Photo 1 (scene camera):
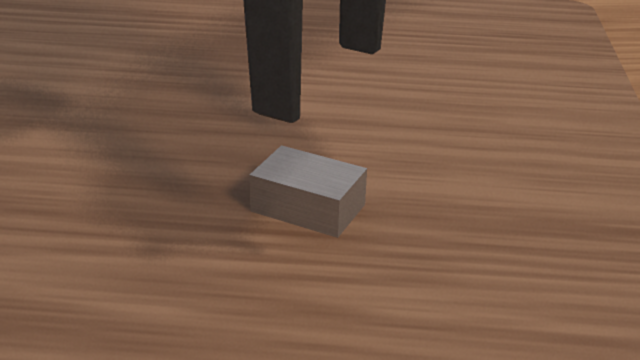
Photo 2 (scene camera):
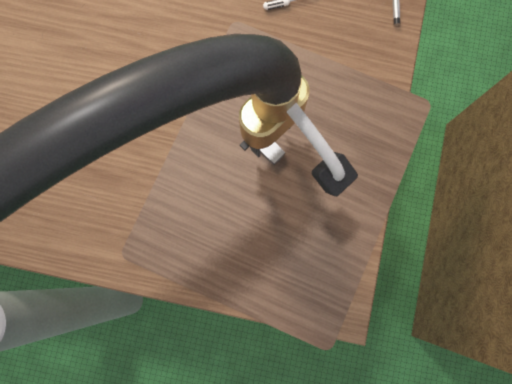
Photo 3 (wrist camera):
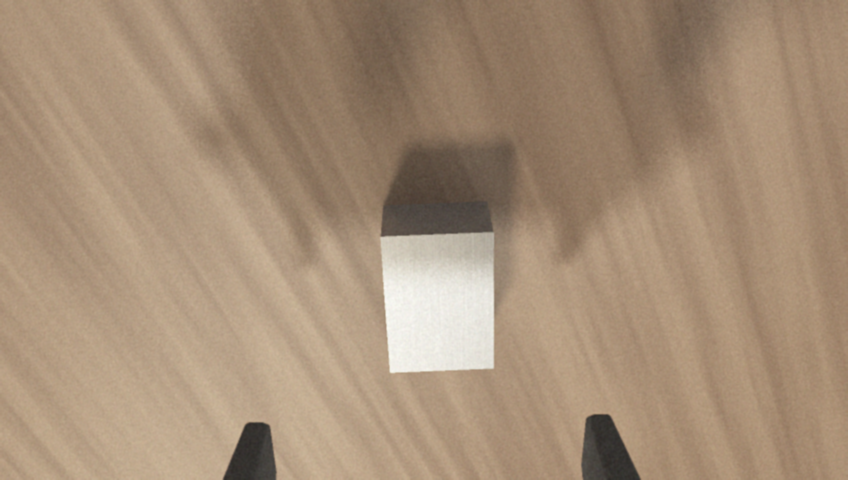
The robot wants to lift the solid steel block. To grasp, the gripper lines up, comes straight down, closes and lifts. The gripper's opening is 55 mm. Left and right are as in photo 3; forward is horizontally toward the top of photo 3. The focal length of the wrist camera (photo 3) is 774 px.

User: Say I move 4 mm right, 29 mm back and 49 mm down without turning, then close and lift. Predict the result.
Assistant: The fingers miss it, and close on air.

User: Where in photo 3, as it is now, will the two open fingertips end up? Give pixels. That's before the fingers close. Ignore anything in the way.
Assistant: (330, 402) and (549, 397)
